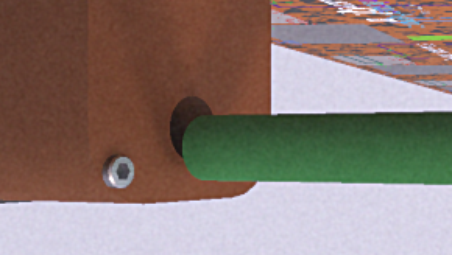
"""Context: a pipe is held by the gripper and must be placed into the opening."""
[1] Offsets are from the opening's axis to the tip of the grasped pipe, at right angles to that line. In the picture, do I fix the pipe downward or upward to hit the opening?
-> Fix it upward in the picture.
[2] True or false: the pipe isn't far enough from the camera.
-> True
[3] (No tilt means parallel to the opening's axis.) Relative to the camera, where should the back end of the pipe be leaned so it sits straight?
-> Away from the camera
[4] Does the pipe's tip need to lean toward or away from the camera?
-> It needs to lean toward the camera.
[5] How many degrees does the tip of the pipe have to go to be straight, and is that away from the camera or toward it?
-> 2.1°, toward the camera
